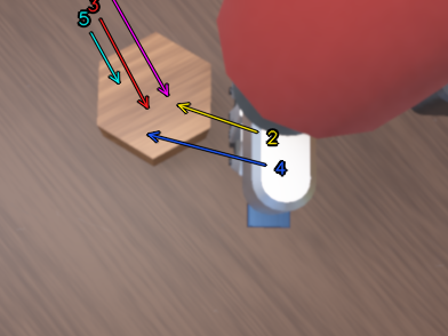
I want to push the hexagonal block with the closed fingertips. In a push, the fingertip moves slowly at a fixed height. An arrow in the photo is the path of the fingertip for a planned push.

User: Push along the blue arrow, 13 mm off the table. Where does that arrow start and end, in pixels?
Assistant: From (265, 165) to (148, 134)

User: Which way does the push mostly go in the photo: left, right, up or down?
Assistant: left

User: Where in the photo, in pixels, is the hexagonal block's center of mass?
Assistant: (154, 101)

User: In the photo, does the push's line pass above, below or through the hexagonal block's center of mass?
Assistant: Below it

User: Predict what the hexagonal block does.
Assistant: It slides, and turns clockwise by about 15° (seen from above).
